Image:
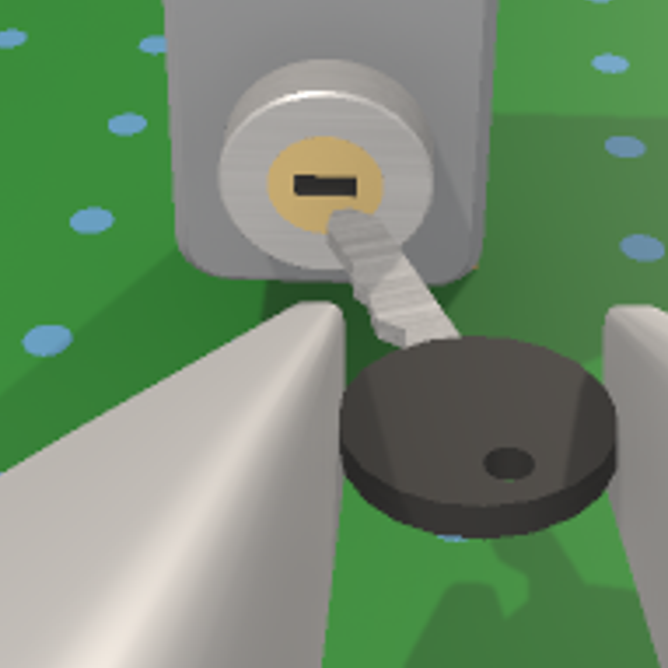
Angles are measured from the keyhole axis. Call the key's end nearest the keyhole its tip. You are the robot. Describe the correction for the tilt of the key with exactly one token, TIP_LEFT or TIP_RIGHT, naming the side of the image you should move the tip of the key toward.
TIP_RIGHT
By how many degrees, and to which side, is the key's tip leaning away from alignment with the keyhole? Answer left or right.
19 degrees, left
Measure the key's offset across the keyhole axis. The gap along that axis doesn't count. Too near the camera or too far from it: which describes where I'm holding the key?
Too far from it.
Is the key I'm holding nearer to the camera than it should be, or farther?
It's farther than it should be.
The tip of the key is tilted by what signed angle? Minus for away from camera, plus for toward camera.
-9°
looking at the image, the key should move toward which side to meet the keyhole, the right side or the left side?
the left side
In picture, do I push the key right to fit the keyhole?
No
